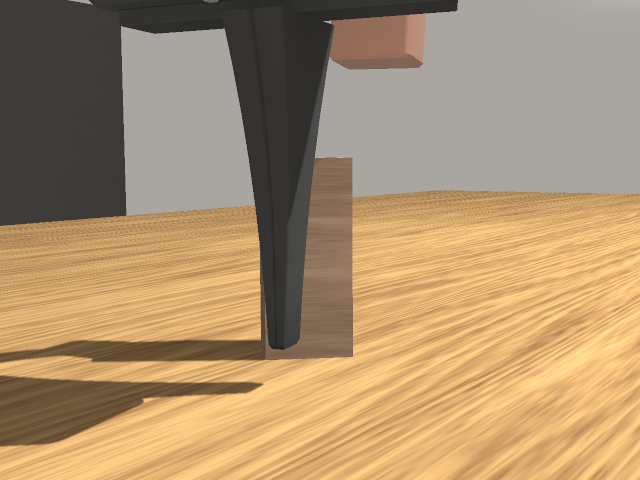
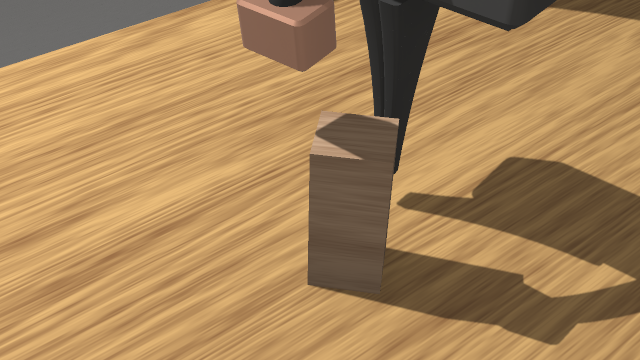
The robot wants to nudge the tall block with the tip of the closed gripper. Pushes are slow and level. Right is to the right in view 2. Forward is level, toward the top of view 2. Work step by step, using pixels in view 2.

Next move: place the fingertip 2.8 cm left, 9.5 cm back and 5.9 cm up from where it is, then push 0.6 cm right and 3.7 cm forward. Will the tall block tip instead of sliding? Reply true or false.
Center of mass: (351, 205)
Path: (341, 211) to (353, 154)
The push is 7.4 cm up, and the edge of the base is 1.6 cm past the center of mass.
Tipping takes table friction over about 0.2, and most tables have more.
Answer: true
